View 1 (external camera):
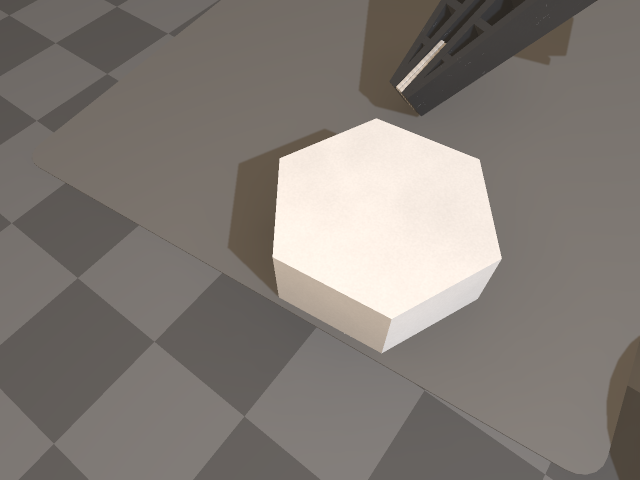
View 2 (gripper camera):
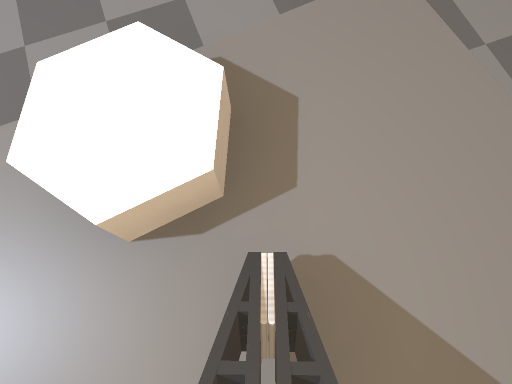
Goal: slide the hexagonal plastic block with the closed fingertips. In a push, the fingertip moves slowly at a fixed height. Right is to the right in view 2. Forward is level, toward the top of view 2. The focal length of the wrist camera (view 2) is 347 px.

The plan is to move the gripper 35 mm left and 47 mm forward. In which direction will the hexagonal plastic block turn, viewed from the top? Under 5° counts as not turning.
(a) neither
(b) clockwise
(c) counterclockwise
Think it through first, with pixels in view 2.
The push goes from (267, 271) to (175, 145).
In view 2, it goes mostly up.
The center of mass is at (133, 131). Projected to the push's height, it's at (137, 136).
The push's line passes right of the center of mass.
Pushing up, right of the center of mass, turns it counterclockwise.
Answer: c

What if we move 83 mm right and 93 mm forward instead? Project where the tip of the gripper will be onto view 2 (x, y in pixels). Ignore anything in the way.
(467, 41)

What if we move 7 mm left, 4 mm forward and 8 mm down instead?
(247, 263)

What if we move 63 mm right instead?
(460, 270)

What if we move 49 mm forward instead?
(267, 138)
